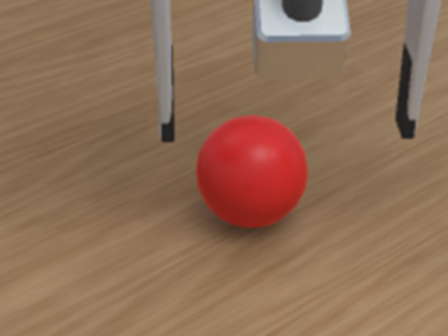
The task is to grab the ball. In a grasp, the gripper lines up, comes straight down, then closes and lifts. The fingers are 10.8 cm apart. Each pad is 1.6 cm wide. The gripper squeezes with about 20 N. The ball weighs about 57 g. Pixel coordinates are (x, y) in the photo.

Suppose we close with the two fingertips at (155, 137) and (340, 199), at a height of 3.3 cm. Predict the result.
It's held firmly, and lifts cleanly.
